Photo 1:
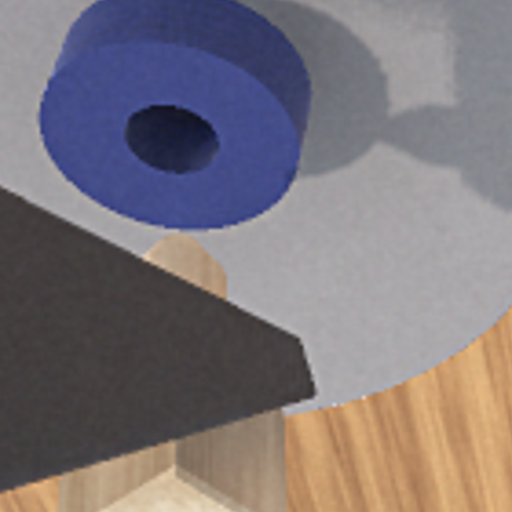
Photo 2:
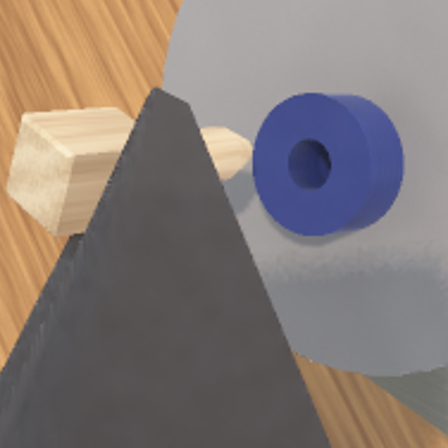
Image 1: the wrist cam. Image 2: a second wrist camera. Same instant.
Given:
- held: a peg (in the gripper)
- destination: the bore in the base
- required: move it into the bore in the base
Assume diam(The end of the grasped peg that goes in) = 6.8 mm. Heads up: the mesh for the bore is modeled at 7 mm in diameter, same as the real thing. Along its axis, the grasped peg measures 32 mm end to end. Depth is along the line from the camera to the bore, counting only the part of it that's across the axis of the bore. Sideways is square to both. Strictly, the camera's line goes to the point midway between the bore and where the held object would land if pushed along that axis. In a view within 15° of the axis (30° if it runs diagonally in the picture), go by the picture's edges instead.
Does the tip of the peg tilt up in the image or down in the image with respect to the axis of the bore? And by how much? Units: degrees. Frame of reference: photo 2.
up, 3°
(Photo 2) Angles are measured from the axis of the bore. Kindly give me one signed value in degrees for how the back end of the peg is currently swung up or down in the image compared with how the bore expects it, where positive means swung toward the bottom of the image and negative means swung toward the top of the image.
+3°
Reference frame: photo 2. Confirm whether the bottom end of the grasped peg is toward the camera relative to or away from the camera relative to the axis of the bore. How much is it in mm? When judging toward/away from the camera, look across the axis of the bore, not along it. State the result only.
away, 3 mm
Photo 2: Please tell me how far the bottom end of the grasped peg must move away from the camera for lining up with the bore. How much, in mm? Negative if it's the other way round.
-3
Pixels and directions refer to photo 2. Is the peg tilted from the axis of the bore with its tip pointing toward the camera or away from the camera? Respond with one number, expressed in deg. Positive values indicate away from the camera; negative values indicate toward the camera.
-8
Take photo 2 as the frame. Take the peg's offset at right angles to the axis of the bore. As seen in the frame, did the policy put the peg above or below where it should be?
Above
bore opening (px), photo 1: (172, 139)
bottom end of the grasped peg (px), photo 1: (179, 248)
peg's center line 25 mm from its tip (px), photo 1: (176, 466)
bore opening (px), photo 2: (309, 164)
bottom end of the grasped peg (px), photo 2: (244, 150)
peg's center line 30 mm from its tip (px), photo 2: (53, 173)
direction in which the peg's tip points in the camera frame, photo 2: [0.71, -0.09, 0.70]
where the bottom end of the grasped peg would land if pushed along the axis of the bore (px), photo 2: (290, 148)
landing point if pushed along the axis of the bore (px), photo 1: (200, 171)
